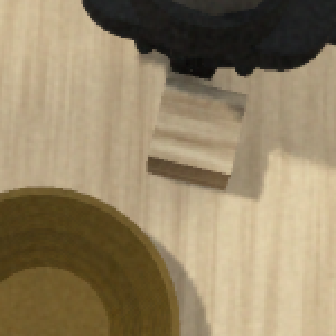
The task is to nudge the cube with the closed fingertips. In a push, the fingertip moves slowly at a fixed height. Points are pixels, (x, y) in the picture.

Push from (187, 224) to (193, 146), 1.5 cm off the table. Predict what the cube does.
It slides along with almost no turn.
